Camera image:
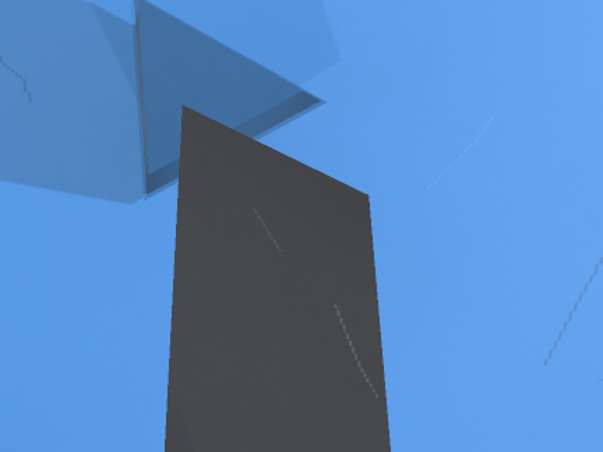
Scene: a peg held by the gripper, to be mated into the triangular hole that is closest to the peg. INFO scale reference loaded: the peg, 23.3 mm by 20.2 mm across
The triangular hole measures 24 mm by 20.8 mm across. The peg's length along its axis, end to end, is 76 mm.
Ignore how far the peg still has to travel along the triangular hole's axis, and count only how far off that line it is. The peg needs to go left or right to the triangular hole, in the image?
Left

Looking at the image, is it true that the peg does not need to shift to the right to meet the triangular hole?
Yes

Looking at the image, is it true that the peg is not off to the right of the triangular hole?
No

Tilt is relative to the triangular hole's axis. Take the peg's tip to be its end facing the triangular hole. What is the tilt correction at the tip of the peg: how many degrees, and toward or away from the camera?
9° away from the camera

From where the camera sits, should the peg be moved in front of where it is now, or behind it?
in front

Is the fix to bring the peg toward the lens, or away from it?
Toward the lens, 4.6 mm.

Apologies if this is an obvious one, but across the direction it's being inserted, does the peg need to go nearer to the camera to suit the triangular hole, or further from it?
nearer
